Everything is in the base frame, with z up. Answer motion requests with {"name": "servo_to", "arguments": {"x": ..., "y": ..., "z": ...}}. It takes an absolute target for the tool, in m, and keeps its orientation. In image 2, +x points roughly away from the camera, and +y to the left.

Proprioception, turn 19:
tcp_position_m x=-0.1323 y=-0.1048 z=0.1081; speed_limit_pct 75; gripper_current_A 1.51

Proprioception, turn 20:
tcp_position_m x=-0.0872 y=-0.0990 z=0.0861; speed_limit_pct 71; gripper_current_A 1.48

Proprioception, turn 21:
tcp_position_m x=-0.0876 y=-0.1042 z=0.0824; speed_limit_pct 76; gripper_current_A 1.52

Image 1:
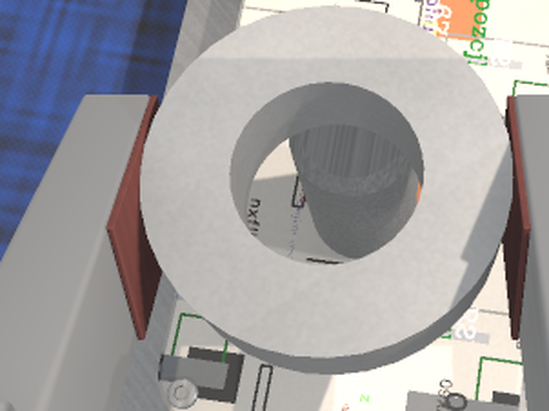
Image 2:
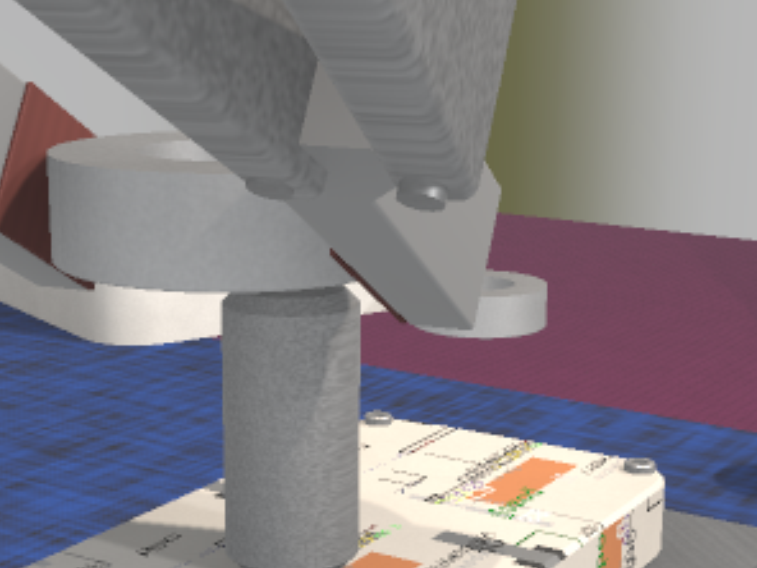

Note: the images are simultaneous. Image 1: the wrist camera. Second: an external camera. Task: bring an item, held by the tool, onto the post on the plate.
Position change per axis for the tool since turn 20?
x=-0.0004 y=-0.0052 z=-0.0037
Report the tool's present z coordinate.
0.0824 m
